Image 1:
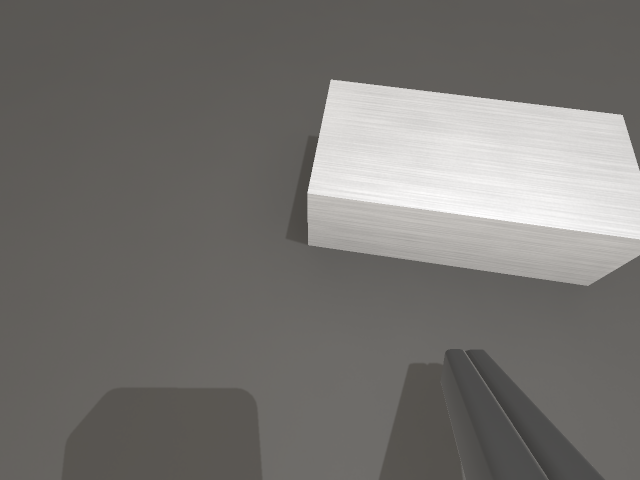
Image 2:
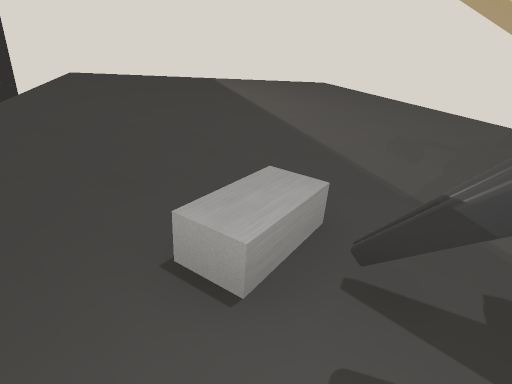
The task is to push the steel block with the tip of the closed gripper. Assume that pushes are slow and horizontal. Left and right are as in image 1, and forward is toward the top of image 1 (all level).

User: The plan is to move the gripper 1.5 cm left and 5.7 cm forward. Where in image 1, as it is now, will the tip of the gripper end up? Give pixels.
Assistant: [391, 201]

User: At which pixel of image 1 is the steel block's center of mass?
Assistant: [459, 182]

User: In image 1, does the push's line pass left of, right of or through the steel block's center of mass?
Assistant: Left of it

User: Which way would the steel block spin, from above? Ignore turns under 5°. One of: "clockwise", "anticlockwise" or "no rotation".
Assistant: clockwise
